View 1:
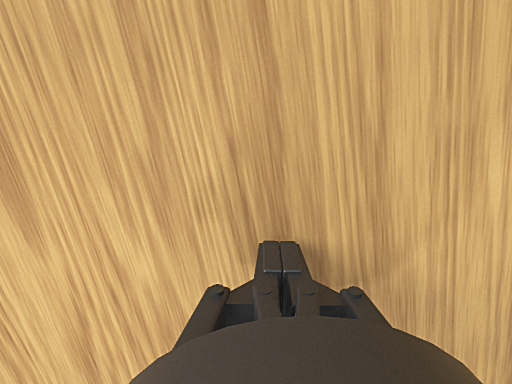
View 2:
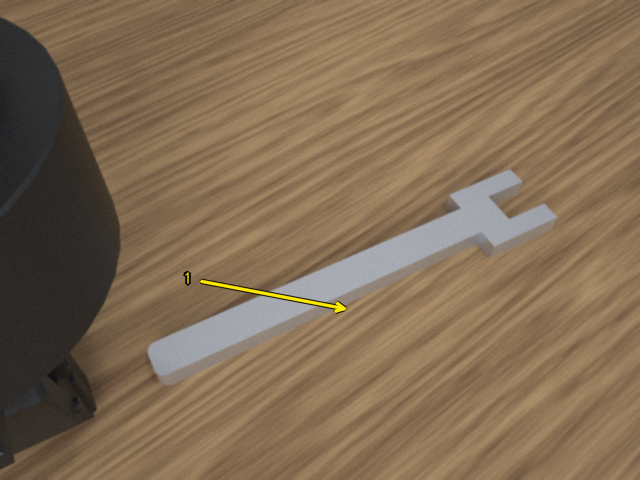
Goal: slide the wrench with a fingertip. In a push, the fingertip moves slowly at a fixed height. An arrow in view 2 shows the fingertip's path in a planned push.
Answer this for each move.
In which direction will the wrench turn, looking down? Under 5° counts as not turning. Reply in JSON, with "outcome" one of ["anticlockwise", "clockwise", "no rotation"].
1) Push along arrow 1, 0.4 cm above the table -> {"outcome": "anticlockwise"}
